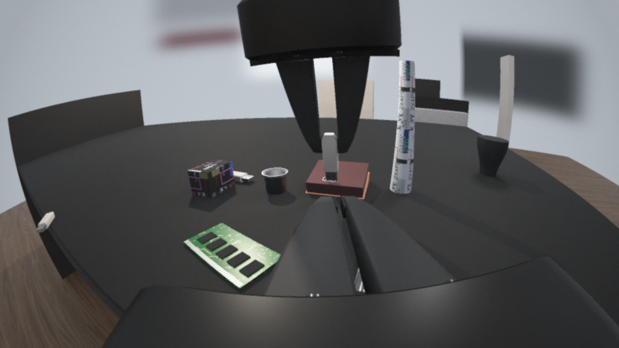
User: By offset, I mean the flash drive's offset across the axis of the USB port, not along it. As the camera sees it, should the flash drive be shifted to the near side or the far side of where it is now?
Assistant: the far side
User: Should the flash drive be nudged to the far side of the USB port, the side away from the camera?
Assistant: Yes
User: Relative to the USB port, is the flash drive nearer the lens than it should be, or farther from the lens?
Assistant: Nearer
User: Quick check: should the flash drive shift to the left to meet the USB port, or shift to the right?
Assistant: It should shift to the left.
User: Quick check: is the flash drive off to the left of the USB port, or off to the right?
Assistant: It's off to the right.
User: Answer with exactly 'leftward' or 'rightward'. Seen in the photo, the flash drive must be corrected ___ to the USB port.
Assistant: leftward
